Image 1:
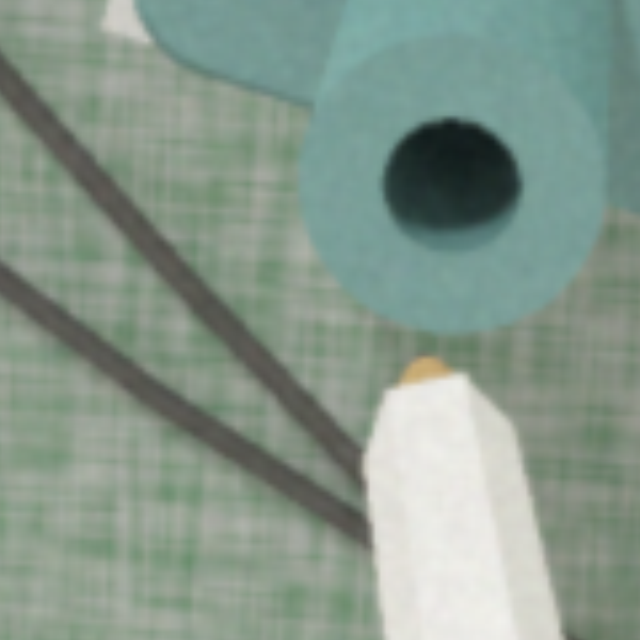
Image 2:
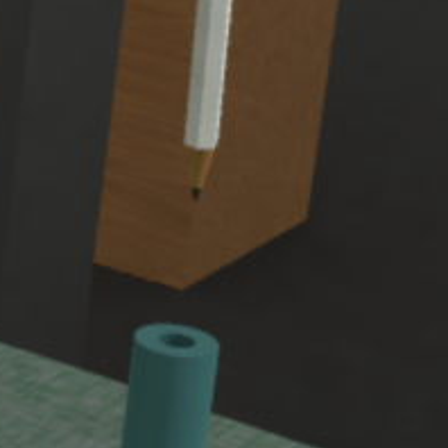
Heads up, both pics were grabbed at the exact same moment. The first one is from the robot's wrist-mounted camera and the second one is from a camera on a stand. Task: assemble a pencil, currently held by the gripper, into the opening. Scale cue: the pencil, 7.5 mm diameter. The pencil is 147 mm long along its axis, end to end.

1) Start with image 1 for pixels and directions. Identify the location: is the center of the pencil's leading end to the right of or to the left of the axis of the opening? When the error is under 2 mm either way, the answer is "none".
none
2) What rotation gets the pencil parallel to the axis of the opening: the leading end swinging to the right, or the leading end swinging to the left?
Right
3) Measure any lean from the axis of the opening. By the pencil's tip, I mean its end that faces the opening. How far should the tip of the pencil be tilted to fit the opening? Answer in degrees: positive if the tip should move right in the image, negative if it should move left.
+6°
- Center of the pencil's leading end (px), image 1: (423, 357)
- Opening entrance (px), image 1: (452, 186)
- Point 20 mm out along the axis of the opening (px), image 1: (435, 284)
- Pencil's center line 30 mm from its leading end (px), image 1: (460, 564)
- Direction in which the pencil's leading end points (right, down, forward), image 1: [-0.11, -0.38, 0.92]
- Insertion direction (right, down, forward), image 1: [0.00, -0.39, 0.92]
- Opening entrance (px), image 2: (176, 340)
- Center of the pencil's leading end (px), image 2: (195, 200)
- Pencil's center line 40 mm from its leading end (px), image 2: (211, 28)
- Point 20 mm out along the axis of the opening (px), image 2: (188, 255)
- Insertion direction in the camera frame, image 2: [-0.09, 0.96, 0.26]
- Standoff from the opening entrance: 33 mm
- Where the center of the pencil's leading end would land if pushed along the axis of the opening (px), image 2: (176, 340)
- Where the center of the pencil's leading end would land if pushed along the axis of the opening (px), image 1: (452, 186)
